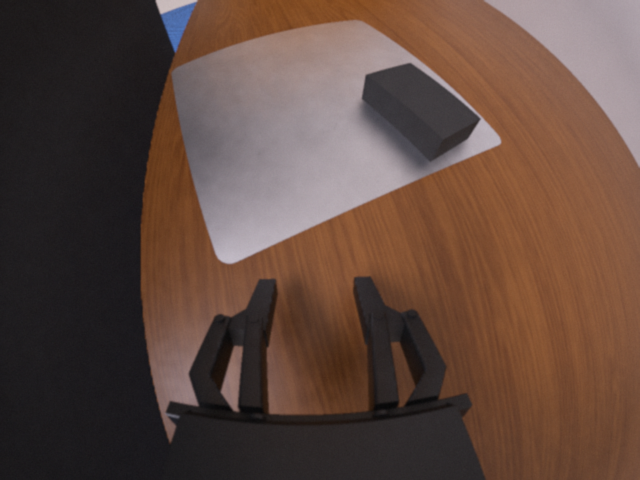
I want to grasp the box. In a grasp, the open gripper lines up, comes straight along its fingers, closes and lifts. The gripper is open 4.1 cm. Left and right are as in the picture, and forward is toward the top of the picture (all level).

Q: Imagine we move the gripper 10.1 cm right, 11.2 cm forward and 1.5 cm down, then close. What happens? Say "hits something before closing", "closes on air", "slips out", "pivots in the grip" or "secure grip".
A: slips out

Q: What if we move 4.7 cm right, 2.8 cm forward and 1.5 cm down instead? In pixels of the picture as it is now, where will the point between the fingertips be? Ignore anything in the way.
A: [389, 246]

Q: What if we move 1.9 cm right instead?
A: [351, 286]

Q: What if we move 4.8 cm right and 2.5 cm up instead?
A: [417, 275]
